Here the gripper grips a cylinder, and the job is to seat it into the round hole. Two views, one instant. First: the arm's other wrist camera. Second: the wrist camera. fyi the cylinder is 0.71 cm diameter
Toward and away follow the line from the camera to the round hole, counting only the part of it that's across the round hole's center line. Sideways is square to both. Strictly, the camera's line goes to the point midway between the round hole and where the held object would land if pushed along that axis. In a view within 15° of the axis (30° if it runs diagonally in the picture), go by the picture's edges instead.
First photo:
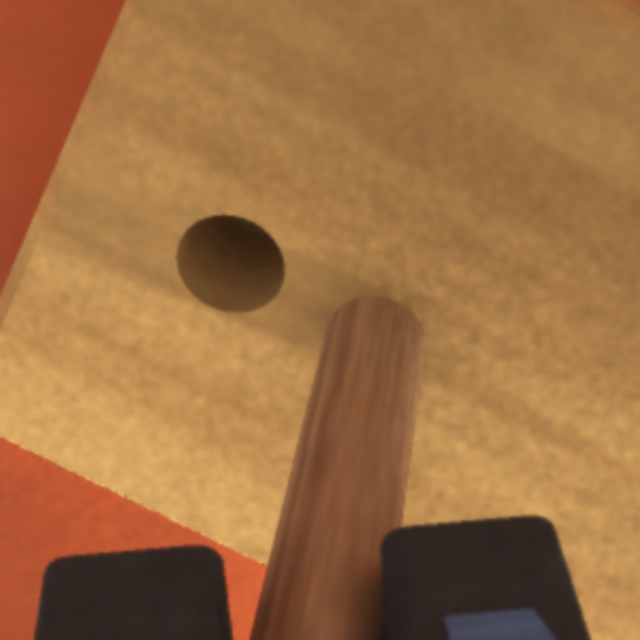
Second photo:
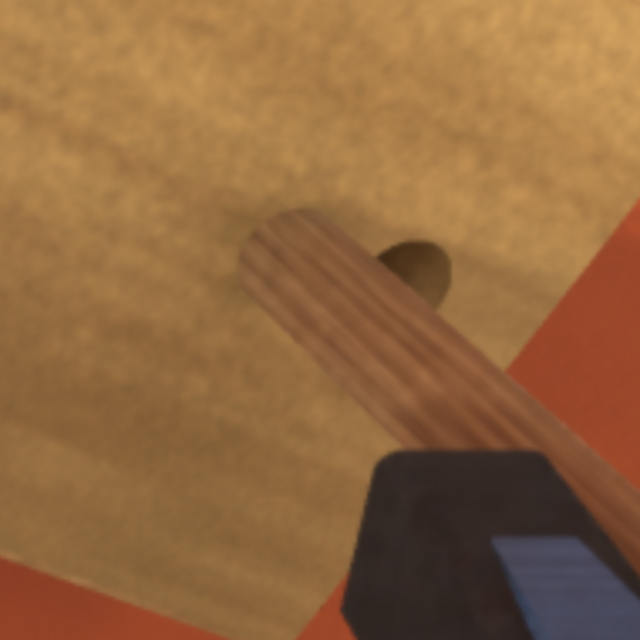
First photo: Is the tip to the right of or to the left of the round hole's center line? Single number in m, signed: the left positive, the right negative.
-0.011
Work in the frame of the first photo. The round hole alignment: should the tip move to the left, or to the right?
Left
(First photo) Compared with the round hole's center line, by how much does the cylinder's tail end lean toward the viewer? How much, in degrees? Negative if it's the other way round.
1
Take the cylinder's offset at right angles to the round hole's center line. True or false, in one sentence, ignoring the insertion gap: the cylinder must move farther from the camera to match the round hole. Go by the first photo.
False, it must not move farther from the camera.
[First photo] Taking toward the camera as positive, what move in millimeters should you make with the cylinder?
1 mm
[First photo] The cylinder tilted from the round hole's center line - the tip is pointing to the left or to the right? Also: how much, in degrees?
Left, 2°
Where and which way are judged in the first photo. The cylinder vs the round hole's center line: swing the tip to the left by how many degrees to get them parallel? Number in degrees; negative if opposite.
-2
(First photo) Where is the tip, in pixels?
[375, 340]
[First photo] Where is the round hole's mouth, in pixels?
[230, 264]
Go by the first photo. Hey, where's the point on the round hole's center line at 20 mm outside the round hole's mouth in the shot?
[155, 427]
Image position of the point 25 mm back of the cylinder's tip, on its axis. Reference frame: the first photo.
[331, 571]
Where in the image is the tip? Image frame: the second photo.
[287, 255]
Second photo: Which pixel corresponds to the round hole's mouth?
[399, 290]
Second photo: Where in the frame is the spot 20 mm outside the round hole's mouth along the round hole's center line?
[615, 469]
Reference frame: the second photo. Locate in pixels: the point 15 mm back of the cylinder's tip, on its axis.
[430, 389]
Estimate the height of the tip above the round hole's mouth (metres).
0.001 m
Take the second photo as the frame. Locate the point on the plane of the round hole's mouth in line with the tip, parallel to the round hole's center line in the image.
[276, 245]
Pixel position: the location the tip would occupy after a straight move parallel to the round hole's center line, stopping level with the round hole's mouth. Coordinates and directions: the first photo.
[377, 331]
